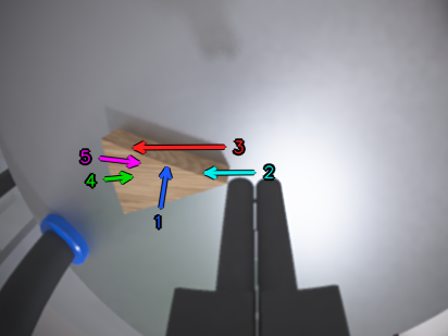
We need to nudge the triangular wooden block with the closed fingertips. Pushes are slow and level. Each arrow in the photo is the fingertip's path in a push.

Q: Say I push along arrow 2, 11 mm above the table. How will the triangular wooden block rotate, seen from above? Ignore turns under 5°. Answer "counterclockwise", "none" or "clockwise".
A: none
